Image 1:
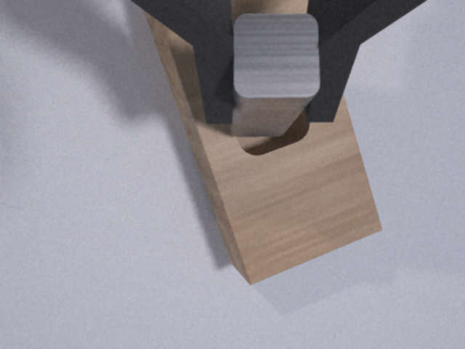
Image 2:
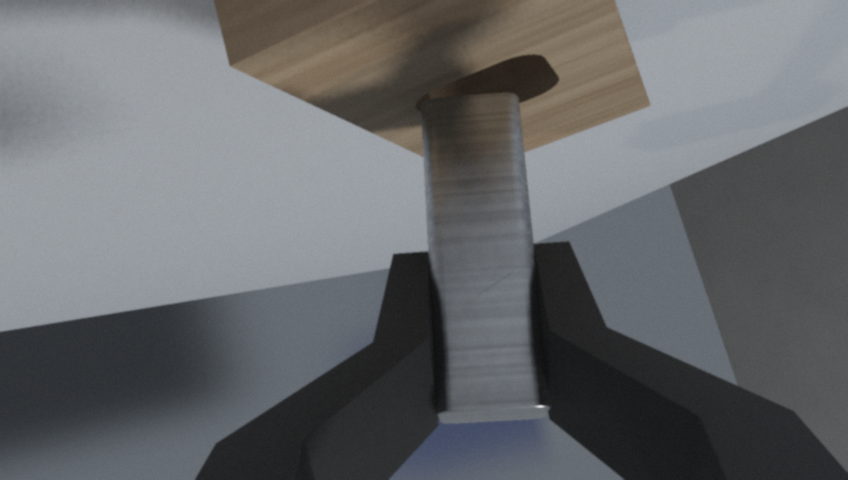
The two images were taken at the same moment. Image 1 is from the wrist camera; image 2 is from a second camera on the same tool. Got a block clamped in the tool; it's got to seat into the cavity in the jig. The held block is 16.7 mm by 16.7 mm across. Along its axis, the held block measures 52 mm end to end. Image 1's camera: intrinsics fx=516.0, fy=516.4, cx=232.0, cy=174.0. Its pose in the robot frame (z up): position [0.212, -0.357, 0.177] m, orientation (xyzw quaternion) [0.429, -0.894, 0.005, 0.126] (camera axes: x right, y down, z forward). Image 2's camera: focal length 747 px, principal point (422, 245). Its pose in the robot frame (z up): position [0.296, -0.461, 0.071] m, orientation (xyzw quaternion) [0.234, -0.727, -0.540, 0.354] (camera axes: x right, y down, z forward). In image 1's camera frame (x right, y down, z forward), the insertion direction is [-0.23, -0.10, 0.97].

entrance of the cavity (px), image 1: (268, 111)
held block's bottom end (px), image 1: (257, 108)
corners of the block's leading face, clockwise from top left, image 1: (228, 81), (285, 80), (286, 136), (229, 137)
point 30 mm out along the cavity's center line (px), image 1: (304, 109)
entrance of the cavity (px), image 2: (489, 93)
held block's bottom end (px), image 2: (470, 119)
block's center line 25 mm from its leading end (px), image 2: (480, 252)
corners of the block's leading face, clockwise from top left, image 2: (419, 99), (519, 90), (515, 137), (426, 144)
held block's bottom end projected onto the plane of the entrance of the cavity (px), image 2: (464, 98)
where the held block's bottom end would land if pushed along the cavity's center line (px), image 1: (253, 109)
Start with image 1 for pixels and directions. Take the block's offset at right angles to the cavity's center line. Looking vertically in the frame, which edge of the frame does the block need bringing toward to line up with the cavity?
The bottom edge
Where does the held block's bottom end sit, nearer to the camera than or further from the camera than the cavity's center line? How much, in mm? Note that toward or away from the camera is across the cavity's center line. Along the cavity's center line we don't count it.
5 mm nearer
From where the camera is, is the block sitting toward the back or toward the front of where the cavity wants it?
front
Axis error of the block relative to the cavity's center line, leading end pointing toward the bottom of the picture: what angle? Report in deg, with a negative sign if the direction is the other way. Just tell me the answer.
11
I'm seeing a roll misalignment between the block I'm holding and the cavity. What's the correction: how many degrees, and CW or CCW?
19° CCW
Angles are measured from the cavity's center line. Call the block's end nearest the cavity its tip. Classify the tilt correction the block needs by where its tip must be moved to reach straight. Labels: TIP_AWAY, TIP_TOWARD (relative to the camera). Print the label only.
TIP_TOWARD
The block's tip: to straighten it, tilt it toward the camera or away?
Toward, by 11°.
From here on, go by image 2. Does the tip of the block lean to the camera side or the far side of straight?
It leans to the far side, by 12°.
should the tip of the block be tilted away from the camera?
no
